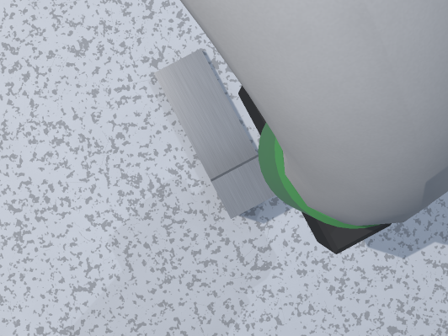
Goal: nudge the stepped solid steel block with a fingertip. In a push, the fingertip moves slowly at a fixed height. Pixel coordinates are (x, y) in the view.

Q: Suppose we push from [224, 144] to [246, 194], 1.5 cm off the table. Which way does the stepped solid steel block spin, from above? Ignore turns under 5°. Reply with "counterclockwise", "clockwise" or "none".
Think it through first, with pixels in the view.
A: In the view, it goes mostly down.
The center of mass is at [230, 159].
The push's line passes through the center of mass.
Pushing down, through the center of mass, slides it with almost no turn.
Answer: none
